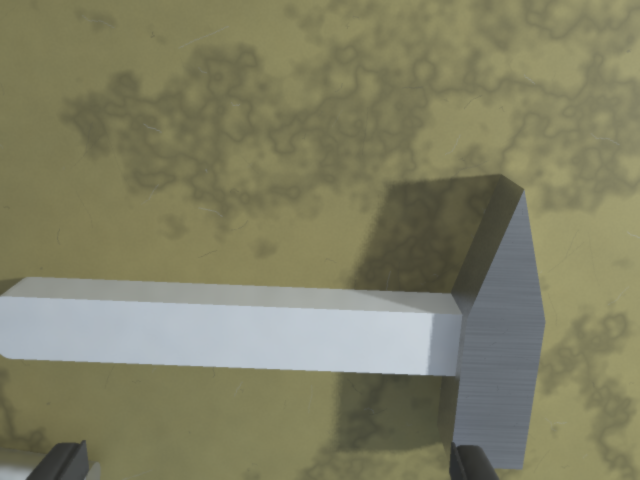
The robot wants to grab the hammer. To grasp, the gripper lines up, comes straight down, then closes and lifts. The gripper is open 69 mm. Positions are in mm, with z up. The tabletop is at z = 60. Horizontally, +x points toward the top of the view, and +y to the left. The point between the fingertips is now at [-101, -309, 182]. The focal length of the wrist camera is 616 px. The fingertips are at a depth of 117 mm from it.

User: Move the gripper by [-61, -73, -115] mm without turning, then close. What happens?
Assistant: It's held firmly, and lifts cleanly.

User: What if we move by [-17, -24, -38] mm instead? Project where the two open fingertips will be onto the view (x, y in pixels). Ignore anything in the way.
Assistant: [243, 422] and [512, 423]

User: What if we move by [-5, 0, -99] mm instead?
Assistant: [193, 290] and [392, 291]
